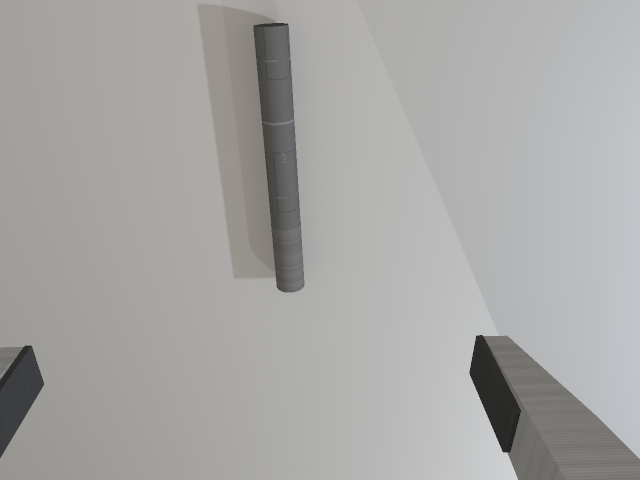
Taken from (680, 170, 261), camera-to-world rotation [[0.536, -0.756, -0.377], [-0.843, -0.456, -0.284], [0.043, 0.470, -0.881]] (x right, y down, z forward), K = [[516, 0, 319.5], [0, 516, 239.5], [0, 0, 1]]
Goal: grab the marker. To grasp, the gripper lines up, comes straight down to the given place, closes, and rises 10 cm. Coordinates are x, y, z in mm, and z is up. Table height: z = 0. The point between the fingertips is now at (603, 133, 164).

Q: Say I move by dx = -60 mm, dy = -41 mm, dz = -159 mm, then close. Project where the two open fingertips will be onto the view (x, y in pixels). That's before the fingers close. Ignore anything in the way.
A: (195, 272) and (375, 269)

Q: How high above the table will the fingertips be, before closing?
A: 5 mm

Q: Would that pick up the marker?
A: Yes.

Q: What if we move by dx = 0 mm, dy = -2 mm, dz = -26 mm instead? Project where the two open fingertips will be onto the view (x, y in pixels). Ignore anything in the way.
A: (86, 303) and (449, 296)

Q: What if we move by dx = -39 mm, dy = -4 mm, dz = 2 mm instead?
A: (0, 473) and (392, 460)
